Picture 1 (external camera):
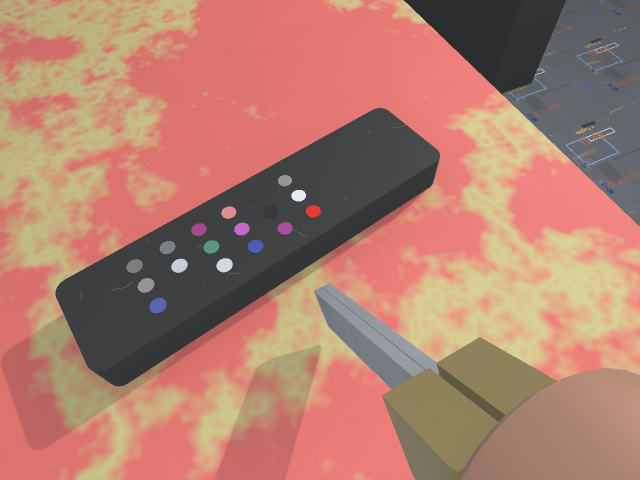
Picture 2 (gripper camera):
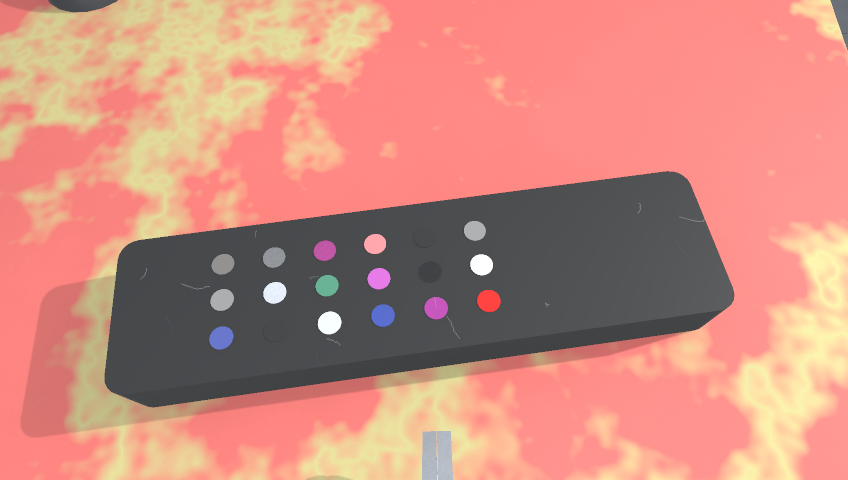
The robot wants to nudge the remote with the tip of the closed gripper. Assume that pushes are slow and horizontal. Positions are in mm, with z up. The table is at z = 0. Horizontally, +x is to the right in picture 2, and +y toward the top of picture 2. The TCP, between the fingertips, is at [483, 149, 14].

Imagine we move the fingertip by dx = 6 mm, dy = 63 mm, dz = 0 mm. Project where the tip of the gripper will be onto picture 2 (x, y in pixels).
[453, 249]

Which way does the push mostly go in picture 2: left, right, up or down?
up

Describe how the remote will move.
It slides, and turns counterclockwise by about 20° (seen from above).
